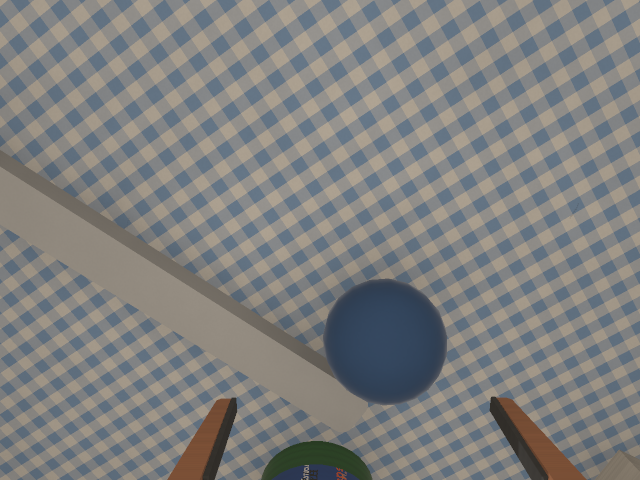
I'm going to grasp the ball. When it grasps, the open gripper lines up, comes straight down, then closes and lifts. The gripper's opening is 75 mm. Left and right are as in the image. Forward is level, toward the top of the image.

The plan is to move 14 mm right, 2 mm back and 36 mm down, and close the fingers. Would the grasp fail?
No.

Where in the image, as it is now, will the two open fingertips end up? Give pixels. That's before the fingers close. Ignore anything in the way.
(292, 349) and (488, 348)
